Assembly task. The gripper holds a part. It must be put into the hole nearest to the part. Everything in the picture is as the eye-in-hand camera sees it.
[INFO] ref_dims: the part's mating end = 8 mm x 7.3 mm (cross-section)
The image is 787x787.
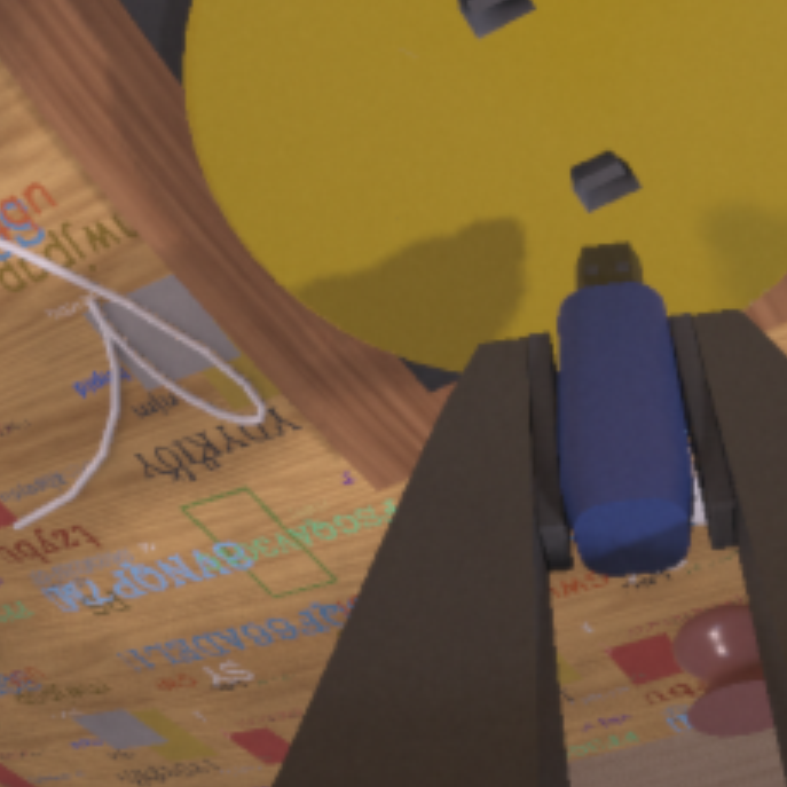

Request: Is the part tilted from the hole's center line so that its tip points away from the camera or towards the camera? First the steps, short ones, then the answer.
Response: If it were straight, the part would be seen about 37° from end-on
It's seen about 33° from end-on
Its back end leans 37 - 33 = 4° towards the camera, so its tip points away from the camera
Answer: Away
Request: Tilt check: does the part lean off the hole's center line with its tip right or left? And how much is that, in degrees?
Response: Right, 1°
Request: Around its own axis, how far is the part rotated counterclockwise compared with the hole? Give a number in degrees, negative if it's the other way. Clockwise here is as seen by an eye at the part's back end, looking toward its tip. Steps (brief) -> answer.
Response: Across its tip, its midline runs from (575, 272) to (641, 264)
Matched to the hole, that would run from (579, 281) to (638, 254)
So it's rolled about 21° clockwise
Answer: -21
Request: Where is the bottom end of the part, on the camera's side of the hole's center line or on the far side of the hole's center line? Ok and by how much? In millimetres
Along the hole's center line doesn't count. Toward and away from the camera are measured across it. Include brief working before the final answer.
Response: Tip at (608, 268), hole at (602, 180)
Gap along the axis ≈ 23.6 mm
Pushed straight in, it lands at (595, 166)
Its miss has a component of 14.1 px towards the camera
Scale that way ≈ 6.04 px/mm
Offset = 14.1 / 6.04 = 2.3 mm
Answer: Camera's side, 2.3 mm
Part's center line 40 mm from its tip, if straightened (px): (643, 528)
